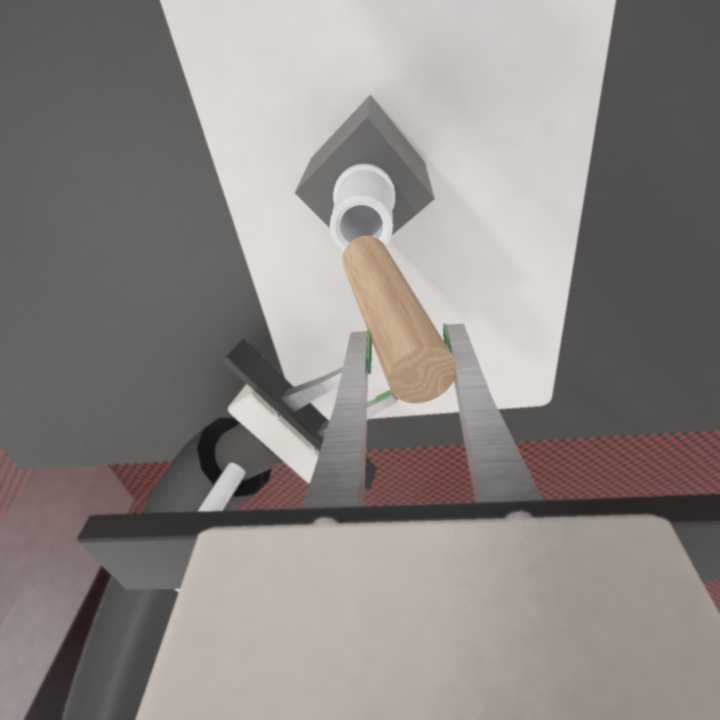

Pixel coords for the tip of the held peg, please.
(365, 258)
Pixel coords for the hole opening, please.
(361, 228)
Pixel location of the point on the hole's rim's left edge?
(339, 226)
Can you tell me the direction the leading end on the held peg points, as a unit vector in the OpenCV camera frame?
[-0.18, -0.58, 0.80]
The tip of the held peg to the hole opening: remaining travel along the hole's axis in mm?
25.4 mm
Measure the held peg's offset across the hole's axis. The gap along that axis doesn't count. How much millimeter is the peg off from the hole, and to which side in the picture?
2.8 mm to the right
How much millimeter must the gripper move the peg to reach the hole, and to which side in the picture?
2.8 mm to the left
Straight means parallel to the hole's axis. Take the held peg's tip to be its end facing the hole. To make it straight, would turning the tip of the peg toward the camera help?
Yes
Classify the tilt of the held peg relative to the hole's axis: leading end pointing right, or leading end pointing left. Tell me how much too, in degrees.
Left, 13 degrees
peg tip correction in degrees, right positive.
13
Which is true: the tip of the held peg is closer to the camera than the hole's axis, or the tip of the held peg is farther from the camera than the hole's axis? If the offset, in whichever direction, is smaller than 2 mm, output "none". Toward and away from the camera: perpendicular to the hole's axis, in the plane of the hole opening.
Farther
